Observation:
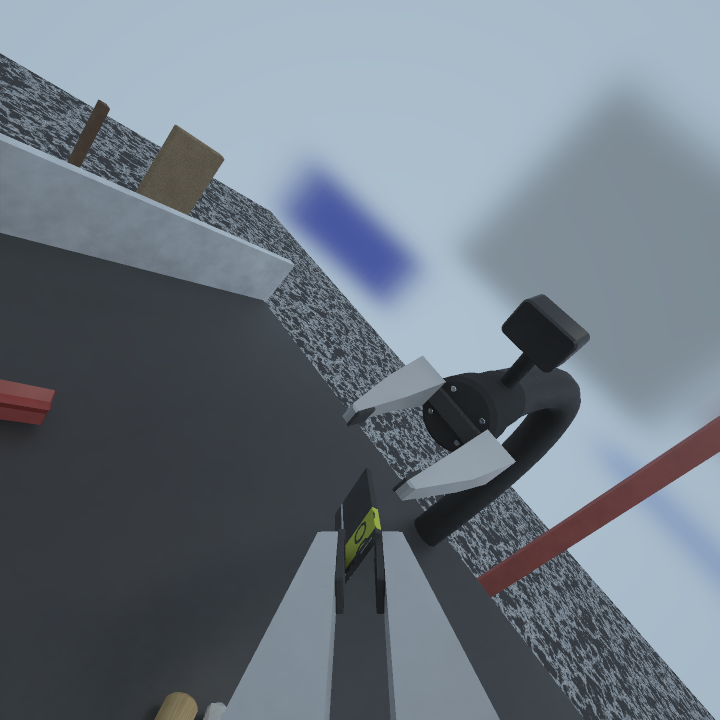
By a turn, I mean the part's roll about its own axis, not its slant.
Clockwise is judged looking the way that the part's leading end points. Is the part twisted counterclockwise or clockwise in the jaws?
clockwise
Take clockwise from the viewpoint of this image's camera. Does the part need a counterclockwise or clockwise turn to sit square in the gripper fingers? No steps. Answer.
counterclockwise
